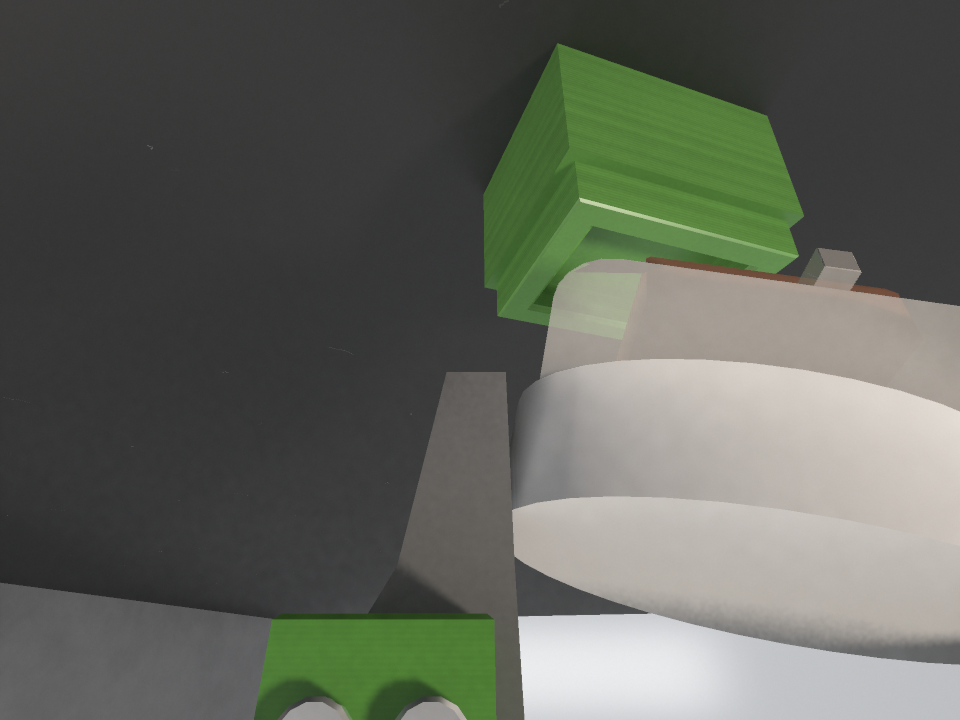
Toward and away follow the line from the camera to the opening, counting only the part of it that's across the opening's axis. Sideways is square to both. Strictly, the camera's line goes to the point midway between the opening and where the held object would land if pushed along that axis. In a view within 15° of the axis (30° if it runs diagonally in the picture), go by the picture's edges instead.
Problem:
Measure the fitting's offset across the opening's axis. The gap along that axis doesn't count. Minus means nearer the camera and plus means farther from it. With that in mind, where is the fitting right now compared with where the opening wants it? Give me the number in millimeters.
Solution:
-13.3 mm
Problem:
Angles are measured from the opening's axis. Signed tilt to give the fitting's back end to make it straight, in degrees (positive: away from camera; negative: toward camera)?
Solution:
+20°
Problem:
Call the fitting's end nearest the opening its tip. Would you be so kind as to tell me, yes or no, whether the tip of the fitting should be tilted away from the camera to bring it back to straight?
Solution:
No
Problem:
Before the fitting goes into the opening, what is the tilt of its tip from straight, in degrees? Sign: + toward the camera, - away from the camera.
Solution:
-20°
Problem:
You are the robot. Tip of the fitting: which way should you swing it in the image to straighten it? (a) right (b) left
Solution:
b
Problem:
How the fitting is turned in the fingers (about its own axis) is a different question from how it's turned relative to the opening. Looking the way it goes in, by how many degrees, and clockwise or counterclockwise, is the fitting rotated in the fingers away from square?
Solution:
It's rotated 2° clockwise away from square.
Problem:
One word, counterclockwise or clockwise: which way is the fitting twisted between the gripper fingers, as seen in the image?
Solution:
clockwise
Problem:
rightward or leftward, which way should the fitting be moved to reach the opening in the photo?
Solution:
leftward
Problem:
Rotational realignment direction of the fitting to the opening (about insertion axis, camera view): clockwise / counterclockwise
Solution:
clockwise
